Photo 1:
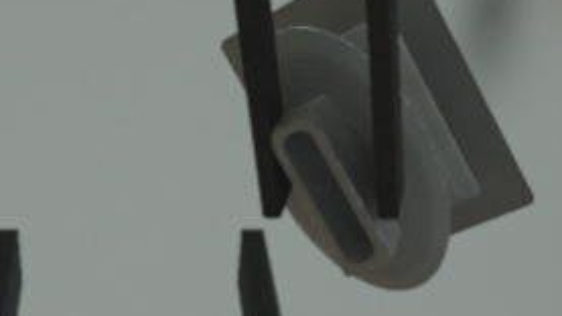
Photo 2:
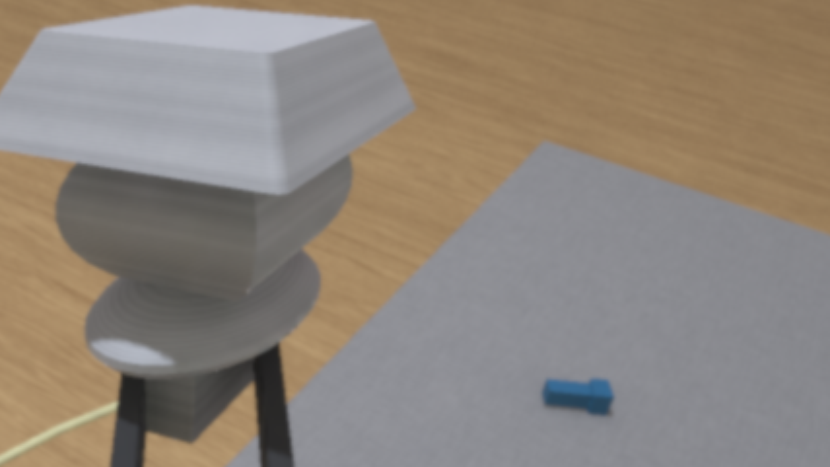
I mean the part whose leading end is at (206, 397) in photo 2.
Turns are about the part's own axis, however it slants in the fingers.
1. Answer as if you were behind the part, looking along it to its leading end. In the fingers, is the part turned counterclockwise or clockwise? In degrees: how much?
25.5 degrees clockwise
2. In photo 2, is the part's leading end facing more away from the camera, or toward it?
away
